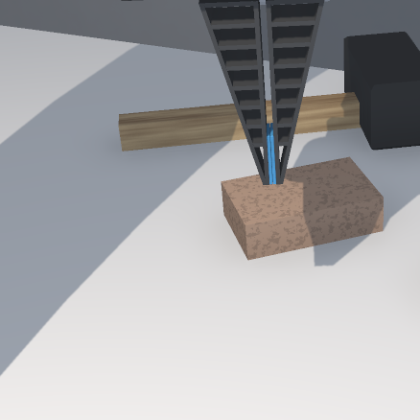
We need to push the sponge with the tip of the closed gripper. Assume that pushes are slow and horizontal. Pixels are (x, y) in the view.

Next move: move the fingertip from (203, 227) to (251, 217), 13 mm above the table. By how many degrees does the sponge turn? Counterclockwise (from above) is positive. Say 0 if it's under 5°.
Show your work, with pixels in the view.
In the view, it goes mostly right.
The center of mass is at (301, 206).
The push's line passes through the center of mass.
Pushing right, through the center of mass, slides it with almost no turn.
Answer: 0
